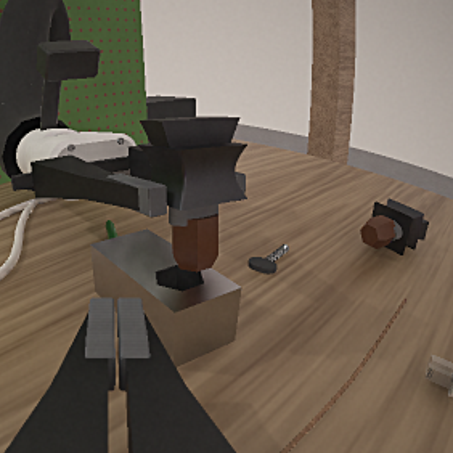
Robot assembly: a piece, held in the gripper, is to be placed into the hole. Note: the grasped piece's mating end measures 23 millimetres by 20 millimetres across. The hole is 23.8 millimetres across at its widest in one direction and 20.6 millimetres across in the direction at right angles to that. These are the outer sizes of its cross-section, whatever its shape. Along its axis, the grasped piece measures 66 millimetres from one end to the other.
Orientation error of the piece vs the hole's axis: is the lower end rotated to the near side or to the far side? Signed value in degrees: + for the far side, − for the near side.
-4.7

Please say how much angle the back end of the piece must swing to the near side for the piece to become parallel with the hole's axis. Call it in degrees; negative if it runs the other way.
+4.7

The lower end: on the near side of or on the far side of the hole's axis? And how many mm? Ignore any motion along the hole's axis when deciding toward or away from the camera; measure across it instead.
far side, 5.1 mm

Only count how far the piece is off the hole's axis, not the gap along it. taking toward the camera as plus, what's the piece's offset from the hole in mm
-5.1 mm

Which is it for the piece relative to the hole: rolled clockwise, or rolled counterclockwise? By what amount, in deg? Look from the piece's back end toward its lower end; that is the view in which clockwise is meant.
clockwise, 1.2°

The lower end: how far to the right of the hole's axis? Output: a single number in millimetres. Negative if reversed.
+6.9

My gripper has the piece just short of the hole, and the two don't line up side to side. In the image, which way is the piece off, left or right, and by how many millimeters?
Right, 6.9 mm

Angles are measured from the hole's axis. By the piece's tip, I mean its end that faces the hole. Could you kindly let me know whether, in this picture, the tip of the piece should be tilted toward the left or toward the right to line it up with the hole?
The tip should be tilted toward the left.
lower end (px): [194, 264]
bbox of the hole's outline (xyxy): [156, 265, 203, 290]
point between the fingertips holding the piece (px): [201, 193]
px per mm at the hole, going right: 2.2
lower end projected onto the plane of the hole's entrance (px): [194, 272]
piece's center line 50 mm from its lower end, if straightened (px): [196, 158]
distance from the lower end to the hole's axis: 8.6 mm
